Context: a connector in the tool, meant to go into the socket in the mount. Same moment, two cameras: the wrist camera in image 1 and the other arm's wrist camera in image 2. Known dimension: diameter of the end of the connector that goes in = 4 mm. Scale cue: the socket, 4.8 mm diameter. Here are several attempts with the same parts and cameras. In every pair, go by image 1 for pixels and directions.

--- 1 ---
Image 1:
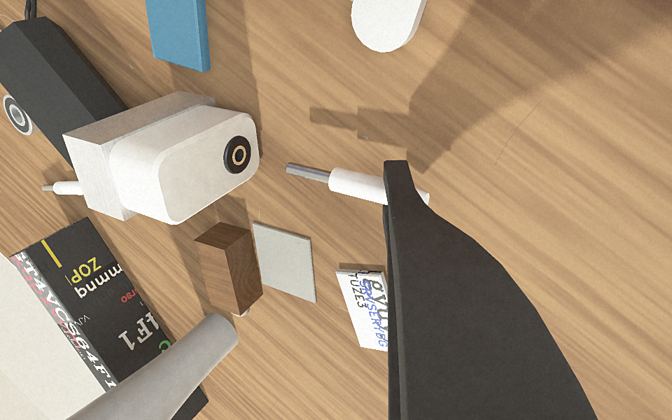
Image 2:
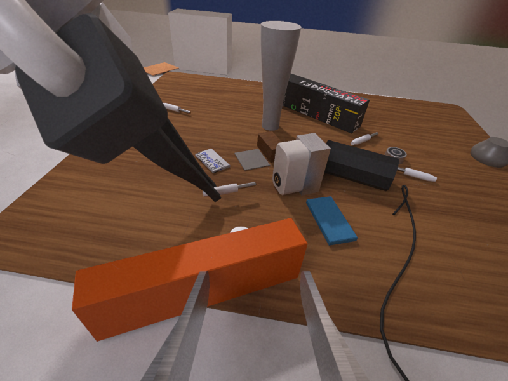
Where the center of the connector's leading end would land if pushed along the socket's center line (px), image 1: (239, 155)

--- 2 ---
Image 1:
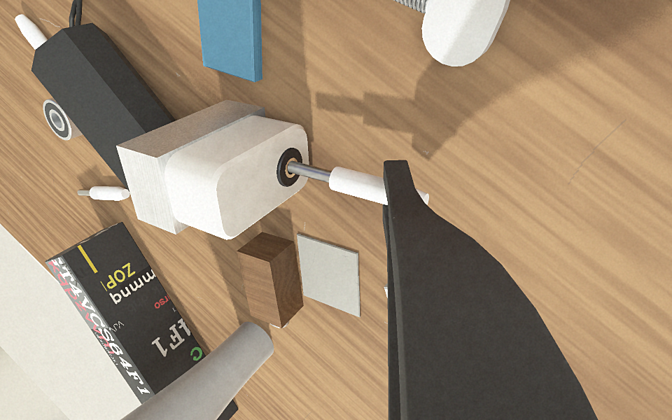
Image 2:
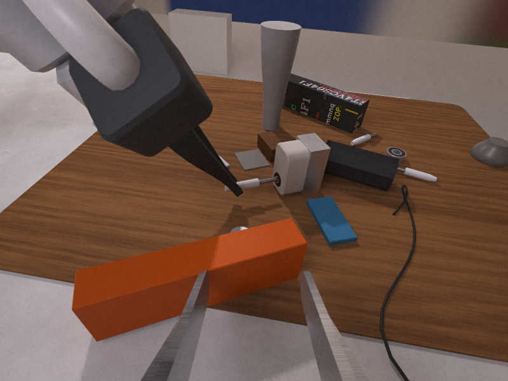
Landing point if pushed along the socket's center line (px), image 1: (284, 164)

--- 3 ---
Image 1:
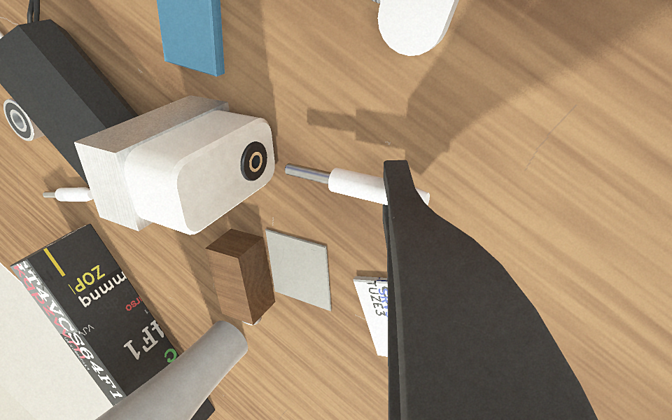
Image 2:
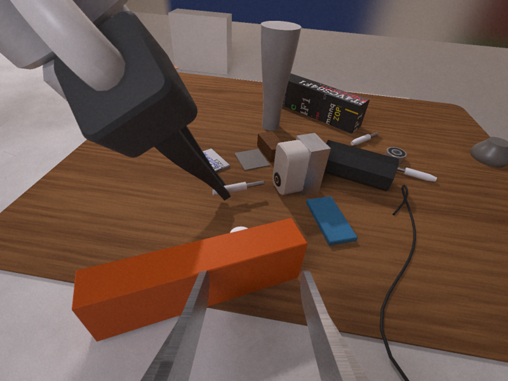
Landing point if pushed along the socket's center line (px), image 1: (256, 161)
